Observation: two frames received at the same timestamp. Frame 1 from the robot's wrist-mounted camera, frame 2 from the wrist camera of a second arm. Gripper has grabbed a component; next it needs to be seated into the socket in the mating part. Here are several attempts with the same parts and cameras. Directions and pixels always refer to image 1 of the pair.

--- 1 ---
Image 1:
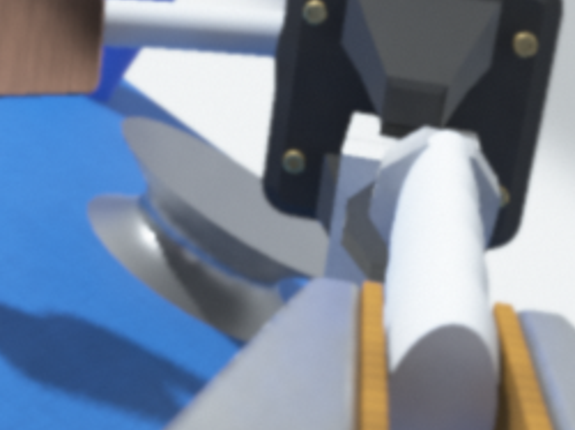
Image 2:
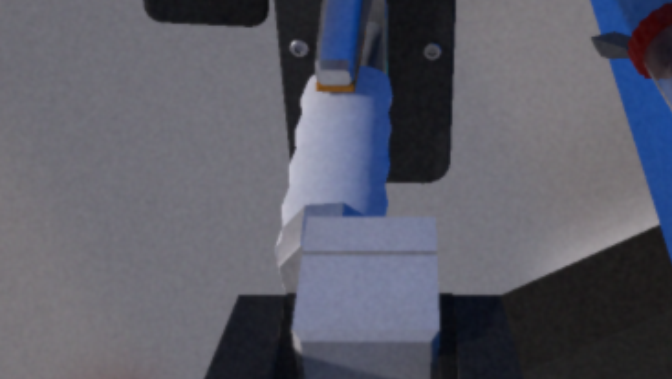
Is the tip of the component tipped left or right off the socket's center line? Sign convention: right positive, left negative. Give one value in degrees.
1
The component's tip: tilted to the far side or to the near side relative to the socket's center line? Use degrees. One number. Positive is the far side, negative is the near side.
0
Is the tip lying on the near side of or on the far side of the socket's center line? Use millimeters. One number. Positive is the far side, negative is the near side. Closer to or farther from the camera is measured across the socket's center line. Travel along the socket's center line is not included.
-7.1
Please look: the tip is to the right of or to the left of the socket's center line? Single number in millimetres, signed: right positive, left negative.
4.3
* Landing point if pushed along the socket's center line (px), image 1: (434, 184)
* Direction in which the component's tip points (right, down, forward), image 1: [0.13, -0.20, 0.97]

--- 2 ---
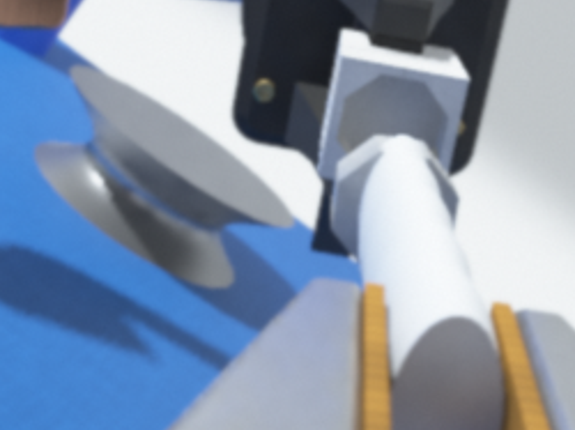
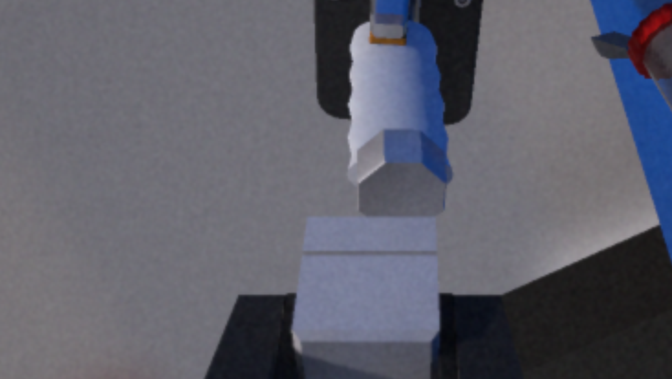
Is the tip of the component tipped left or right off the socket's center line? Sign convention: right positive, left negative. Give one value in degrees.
-2
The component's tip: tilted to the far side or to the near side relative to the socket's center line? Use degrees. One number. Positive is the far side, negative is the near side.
2
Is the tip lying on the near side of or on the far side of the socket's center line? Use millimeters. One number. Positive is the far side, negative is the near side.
4.0
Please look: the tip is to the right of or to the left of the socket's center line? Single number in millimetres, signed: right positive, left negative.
-1.7
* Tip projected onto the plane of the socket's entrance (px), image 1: (385, 155)
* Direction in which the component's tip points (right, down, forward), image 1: [0.01, -0.18, 0.98]

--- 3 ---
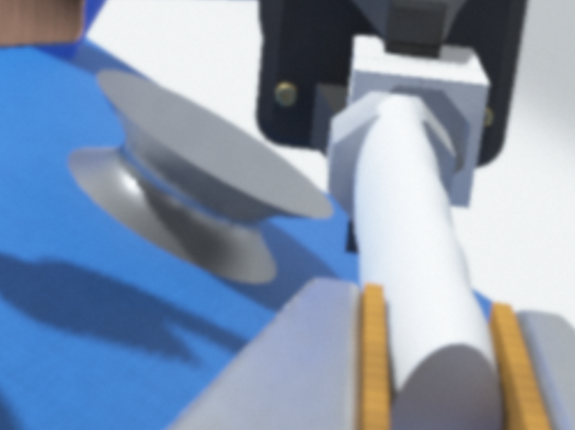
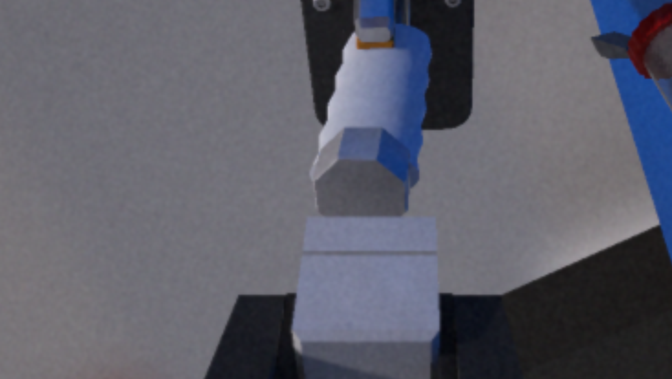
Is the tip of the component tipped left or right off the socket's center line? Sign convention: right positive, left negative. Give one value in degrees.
-3
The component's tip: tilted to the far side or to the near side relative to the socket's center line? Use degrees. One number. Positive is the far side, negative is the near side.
-4
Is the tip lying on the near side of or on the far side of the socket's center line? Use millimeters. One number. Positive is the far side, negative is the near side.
-3.4
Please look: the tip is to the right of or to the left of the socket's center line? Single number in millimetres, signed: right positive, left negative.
-3.9
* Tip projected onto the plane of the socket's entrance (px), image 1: (384, 121)
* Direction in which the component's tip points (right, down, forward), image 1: [0.00, -0.31, 0.95]

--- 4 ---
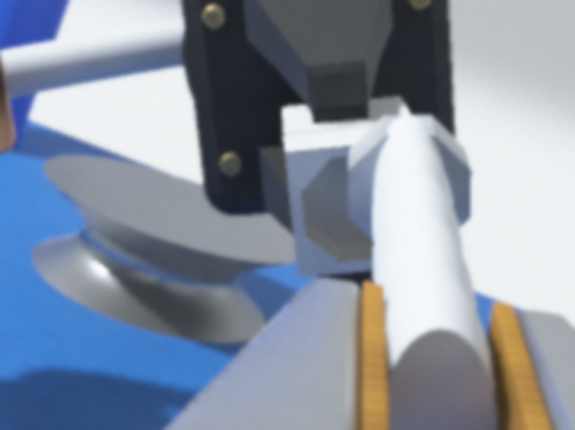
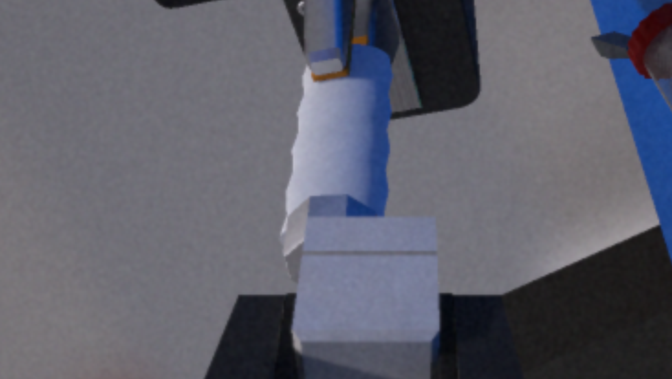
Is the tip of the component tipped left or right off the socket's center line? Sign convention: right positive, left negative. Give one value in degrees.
6
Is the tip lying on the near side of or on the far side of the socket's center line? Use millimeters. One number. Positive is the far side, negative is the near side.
-5.9
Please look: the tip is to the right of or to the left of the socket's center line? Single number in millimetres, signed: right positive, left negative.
8.1
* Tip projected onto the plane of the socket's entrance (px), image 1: (400, 154)
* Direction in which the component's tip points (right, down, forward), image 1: [0.06, -0.24, 0.97]

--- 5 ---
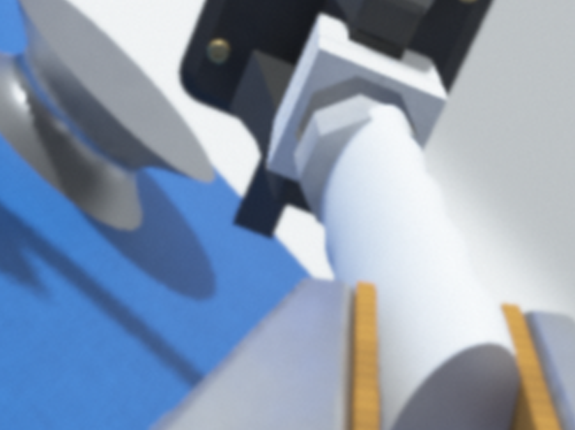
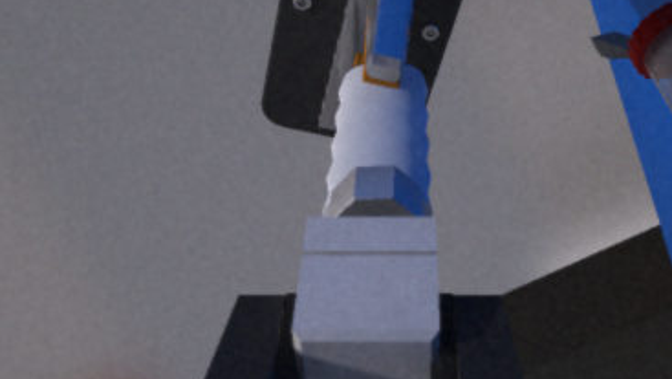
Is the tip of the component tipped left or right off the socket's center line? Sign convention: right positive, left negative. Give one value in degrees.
-5
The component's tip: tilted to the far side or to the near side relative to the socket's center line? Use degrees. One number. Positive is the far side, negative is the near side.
-3
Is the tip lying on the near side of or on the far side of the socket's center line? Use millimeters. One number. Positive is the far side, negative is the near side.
0.2
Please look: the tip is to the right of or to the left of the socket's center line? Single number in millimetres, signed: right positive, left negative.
-0.2
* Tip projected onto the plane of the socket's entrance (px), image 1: (354, 136)
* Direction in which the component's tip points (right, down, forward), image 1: [-0.08, -0.29, 0.95]
